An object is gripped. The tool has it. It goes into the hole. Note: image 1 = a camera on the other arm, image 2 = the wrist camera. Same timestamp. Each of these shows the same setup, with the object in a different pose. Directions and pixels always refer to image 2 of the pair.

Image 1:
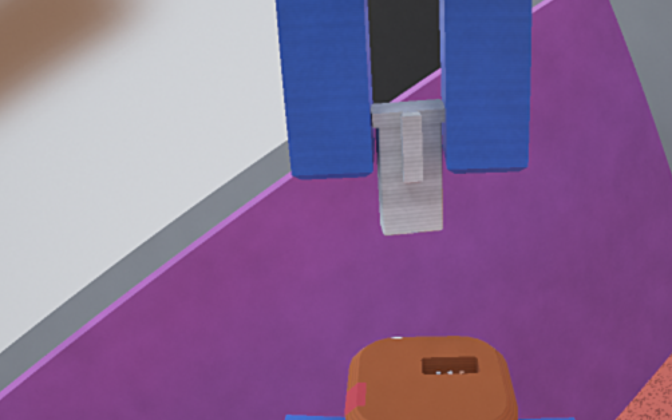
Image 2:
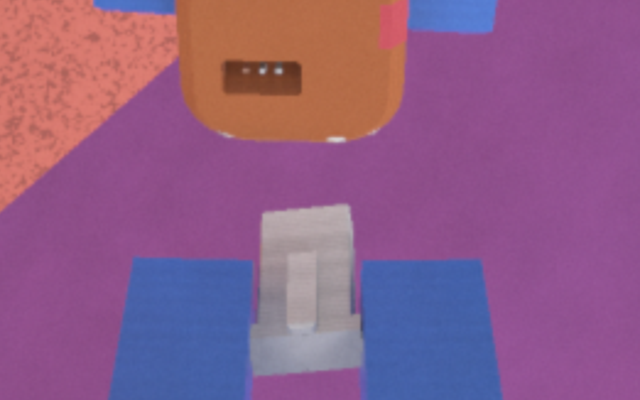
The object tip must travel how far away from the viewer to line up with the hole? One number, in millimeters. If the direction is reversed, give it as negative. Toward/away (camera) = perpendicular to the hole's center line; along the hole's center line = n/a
+1
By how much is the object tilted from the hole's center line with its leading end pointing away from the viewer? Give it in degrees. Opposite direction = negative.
+4
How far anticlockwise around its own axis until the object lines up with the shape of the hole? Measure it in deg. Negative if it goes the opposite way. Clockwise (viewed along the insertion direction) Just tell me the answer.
-8
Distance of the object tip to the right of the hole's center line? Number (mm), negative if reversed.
+6
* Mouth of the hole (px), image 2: (261, 78)
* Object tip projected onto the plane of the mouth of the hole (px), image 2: (314, 77)

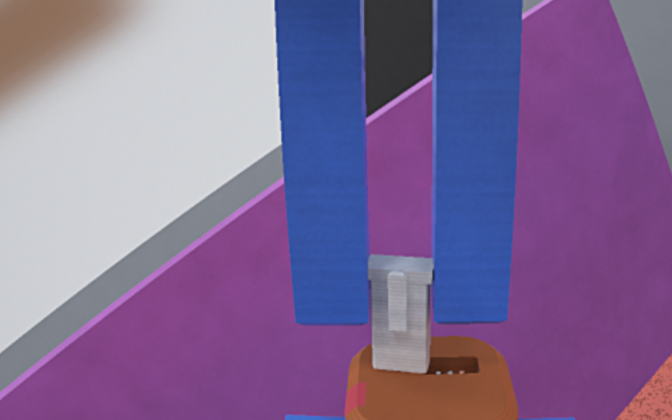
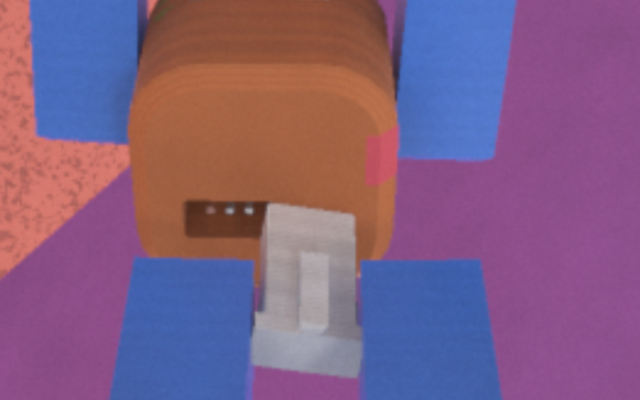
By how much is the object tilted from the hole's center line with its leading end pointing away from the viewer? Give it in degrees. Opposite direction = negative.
0
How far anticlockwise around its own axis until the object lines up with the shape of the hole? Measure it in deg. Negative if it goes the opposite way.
+10
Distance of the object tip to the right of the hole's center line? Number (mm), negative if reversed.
+8
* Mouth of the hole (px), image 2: (229, 219)
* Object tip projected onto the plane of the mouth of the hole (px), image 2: (307, 222)

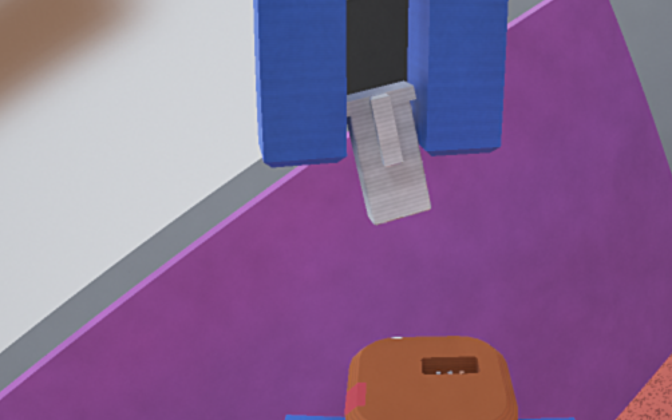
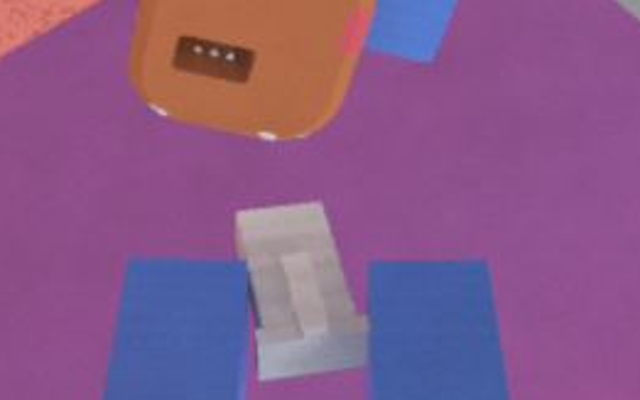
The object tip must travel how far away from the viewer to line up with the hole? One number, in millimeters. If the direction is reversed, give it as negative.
-2
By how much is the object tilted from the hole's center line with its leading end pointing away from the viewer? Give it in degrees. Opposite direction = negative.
-2
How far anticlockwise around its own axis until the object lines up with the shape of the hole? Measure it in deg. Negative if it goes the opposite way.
-15
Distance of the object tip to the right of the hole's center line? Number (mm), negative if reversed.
+8
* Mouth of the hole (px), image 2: (213, 59)
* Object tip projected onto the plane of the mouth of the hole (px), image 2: (277, 75)

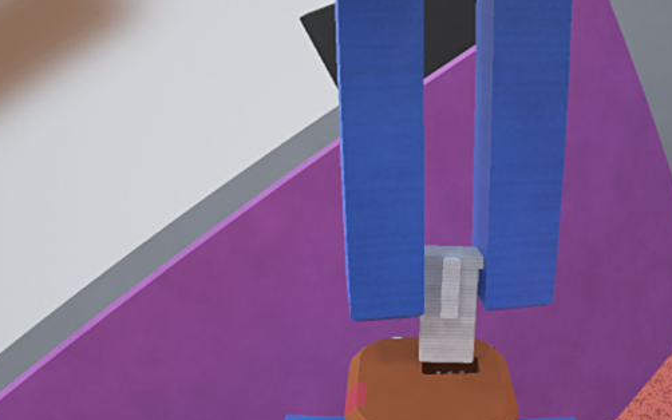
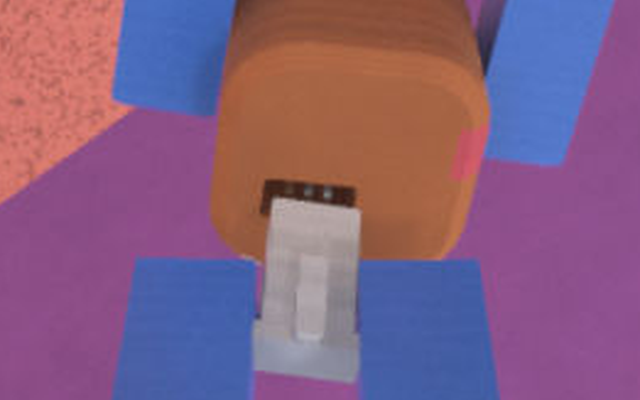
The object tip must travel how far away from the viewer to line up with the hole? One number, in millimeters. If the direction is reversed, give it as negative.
-1
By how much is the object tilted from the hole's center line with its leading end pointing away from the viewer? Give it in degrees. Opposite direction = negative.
-6
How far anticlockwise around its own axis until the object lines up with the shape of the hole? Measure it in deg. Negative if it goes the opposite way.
+2
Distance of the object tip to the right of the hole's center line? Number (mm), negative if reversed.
+1
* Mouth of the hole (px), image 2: (308, 201)
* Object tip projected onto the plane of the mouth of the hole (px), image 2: (314, 211)

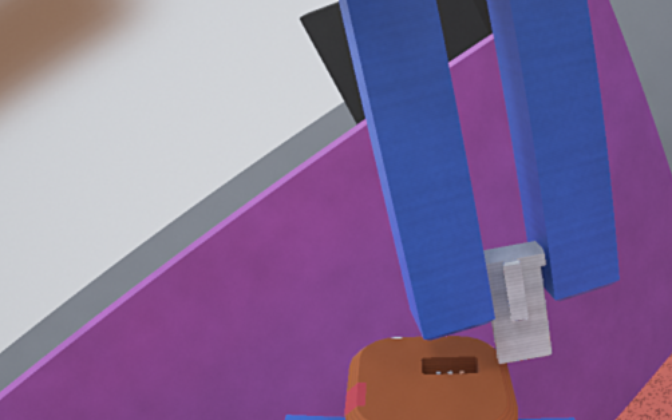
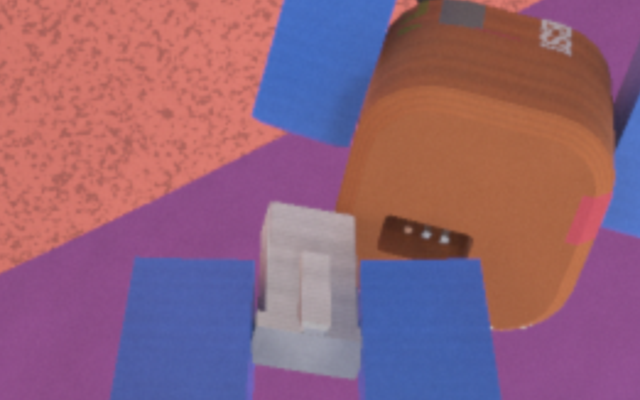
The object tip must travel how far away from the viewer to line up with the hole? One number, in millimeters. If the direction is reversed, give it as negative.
+1
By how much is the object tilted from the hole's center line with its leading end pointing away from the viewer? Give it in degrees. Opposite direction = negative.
-1
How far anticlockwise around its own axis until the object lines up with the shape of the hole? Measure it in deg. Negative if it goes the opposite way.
+2
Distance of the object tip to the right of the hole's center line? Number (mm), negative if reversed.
-12
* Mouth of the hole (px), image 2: (424, 243)
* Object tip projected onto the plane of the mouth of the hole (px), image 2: (312, 211)
